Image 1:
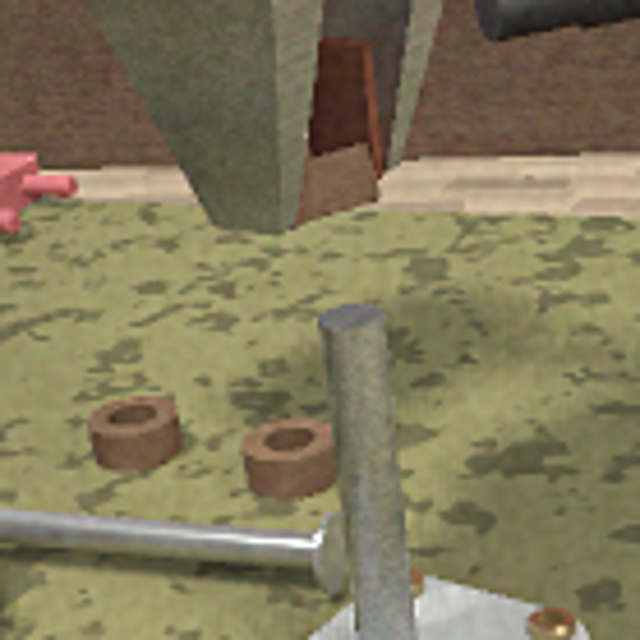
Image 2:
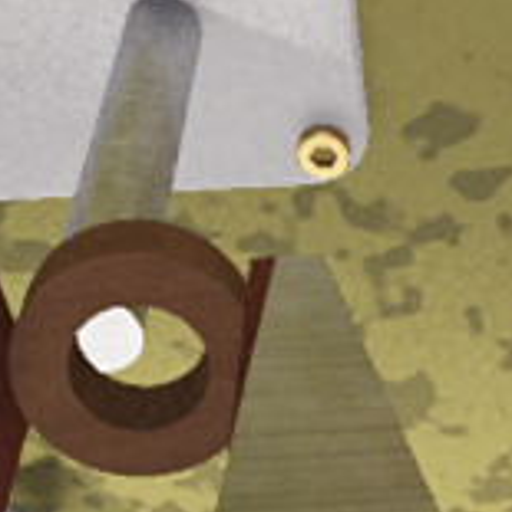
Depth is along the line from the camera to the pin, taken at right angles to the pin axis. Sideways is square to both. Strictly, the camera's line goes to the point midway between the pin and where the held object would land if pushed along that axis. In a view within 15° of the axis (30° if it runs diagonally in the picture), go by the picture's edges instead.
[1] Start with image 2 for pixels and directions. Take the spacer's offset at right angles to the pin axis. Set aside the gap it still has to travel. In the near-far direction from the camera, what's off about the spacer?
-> It's too near the camera.
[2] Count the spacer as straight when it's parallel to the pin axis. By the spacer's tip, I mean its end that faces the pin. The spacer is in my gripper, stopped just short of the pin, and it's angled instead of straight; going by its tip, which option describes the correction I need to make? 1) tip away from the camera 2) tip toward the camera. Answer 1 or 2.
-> 2
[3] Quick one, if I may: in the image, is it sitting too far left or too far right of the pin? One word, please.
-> right
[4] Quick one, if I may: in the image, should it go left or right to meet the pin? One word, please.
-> left
